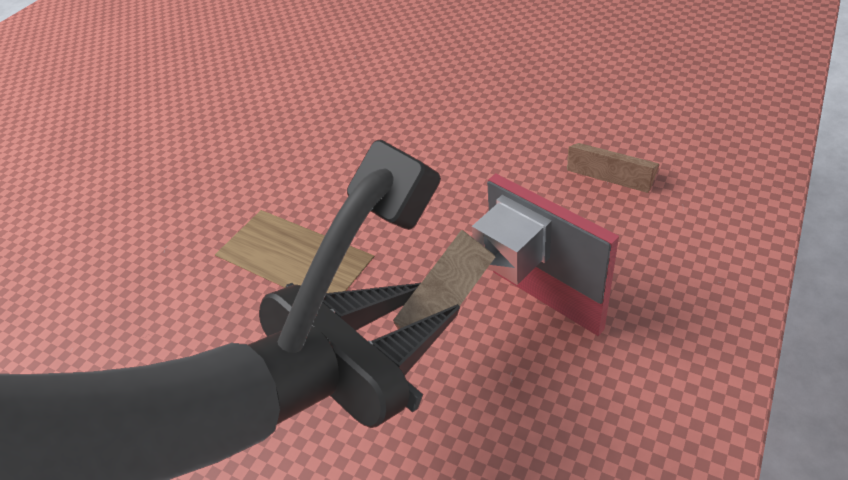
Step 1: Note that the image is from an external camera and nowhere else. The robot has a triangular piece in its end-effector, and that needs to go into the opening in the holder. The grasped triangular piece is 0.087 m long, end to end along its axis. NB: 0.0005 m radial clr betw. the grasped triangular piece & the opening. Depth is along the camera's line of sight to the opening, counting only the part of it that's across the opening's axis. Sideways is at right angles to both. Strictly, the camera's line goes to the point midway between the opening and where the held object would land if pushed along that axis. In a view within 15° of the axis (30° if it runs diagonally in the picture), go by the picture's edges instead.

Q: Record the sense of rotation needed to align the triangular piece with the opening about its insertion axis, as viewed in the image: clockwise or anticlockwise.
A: anticlockwise
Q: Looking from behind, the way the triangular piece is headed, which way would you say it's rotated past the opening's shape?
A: Clockwise.
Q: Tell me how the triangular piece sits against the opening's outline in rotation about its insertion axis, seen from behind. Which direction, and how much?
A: Clockwise, 5.0 degrees
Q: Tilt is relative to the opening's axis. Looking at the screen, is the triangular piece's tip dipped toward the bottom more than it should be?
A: No
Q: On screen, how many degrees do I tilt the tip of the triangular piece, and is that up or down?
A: 10.6°, down
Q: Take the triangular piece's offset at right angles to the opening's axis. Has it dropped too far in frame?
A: No
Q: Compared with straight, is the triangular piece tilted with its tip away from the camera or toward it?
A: It's tilted with its tip toward the camera.
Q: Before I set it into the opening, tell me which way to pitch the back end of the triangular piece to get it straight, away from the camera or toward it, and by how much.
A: Toward the camera by 10.1°
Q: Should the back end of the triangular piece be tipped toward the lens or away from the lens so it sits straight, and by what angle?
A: Toward the lens, 10.1°
